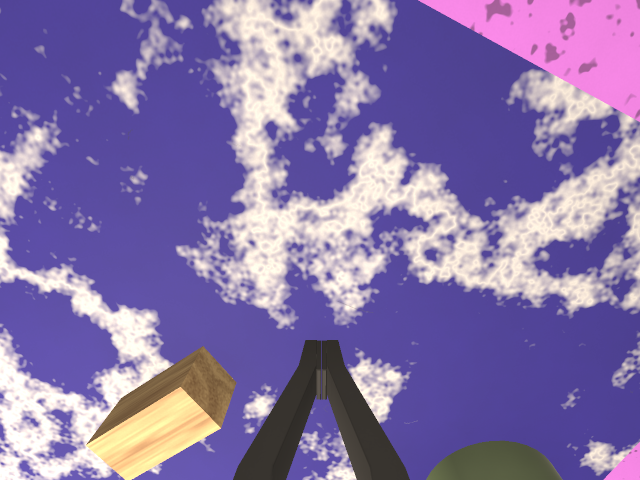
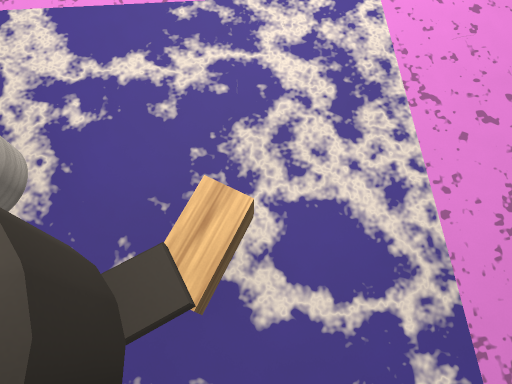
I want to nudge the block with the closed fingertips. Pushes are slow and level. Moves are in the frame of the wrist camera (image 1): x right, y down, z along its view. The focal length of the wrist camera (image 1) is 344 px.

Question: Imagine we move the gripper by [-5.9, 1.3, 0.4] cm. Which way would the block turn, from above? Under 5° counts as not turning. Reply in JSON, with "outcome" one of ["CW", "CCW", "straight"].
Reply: {"outcome": "CCW"}
